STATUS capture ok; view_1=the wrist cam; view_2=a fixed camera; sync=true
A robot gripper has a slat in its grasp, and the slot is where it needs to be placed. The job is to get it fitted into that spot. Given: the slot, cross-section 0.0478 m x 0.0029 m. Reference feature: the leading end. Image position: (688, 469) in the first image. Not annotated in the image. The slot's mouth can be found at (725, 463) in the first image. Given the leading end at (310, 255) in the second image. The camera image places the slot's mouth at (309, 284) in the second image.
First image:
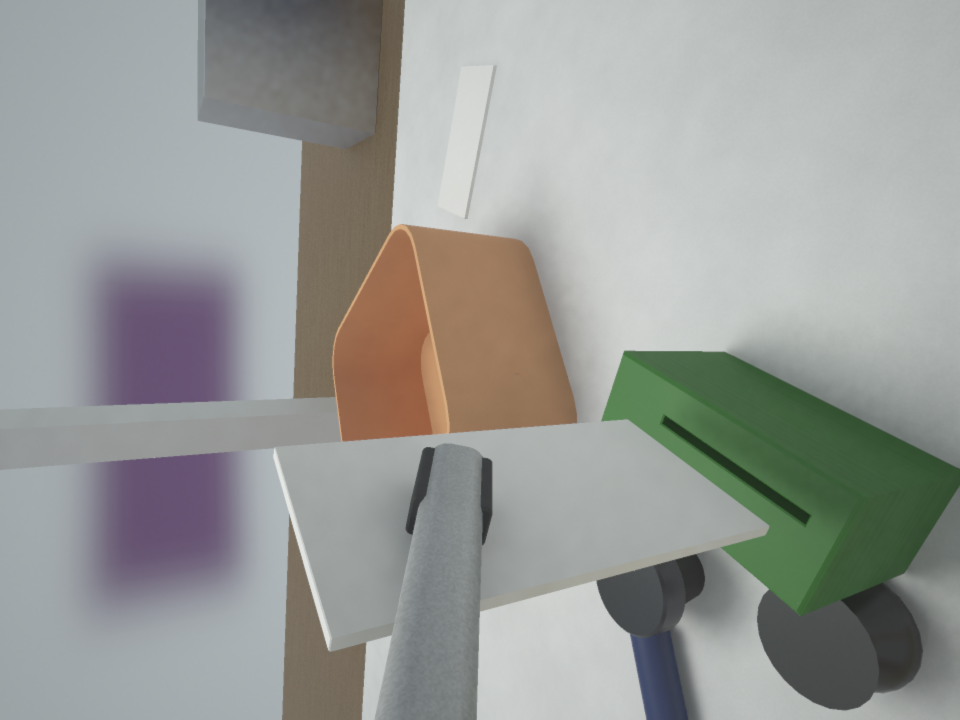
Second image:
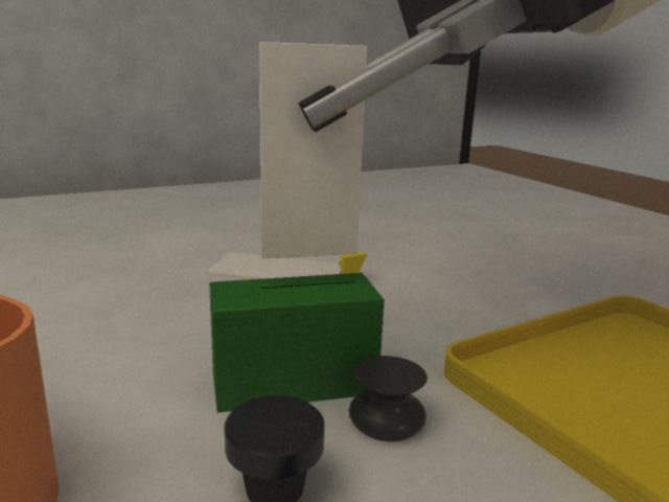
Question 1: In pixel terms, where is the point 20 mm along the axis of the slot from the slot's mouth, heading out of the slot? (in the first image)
(675, 471)

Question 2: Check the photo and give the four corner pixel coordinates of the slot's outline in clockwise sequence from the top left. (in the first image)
(664, 415), (809, 515), (804, 525), (661, 423)

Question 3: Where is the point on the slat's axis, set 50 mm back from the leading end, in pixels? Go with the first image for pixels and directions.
(528, 494)

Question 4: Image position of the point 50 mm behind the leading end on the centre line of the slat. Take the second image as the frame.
(312, 153)

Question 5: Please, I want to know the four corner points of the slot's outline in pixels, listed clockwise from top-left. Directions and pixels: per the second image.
(261, 286), (354, 280), (356, 282), (261, 288)

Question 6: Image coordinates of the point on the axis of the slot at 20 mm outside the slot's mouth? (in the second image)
(310, 246)

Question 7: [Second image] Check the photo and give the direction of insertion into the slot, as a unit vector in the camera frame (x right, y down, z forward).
[-0.03, 0.95, 0.32]

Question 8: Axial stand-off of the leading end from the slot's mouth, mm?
15.1 mm

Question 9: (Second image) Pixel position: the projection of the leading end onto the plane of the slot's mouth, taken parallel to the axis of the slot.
(309, 284)

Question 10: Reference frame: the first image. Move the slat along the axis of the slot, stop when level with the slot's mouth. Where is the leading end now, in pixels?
(725, 463)

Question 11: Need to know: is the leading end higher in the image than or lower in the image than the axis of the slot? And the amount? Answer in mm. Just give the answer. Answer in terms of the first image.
Lower, 0.1 mm

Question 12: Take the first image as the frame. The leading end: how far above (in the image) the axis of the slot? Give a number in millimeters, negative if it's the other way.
-0.1

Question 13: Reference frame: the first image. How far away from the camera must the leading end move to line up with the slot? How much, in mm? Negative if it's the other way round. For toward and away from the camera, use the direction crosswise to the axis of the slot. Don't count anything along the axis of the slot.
0.0

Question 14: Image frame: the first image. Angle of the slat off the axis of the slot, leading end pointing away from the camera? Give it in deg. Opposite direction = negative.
0.0
